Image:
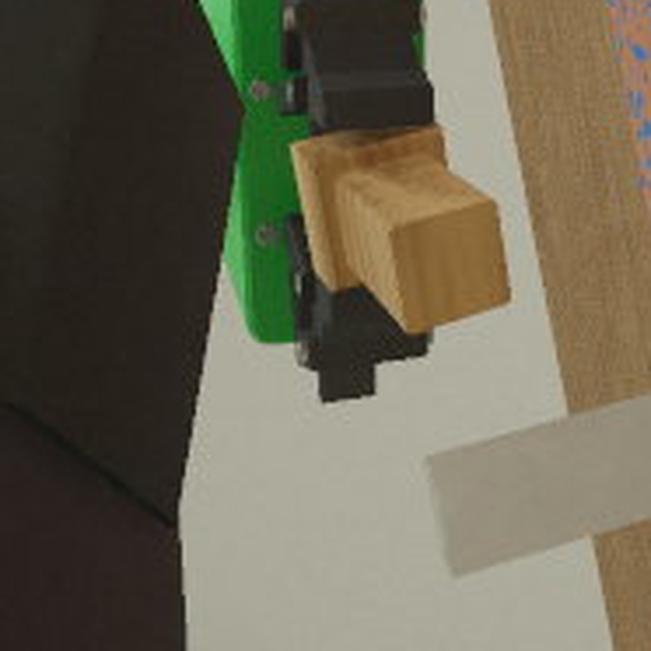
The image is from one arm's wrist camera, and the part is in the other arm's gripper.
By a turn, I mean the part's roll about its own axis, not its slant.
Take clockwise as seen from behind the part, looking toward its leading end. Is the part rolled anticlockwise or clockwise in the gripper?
clockwise
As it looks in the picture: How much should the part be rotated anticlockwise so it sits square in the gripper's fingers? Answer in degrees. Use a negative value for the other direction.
-9
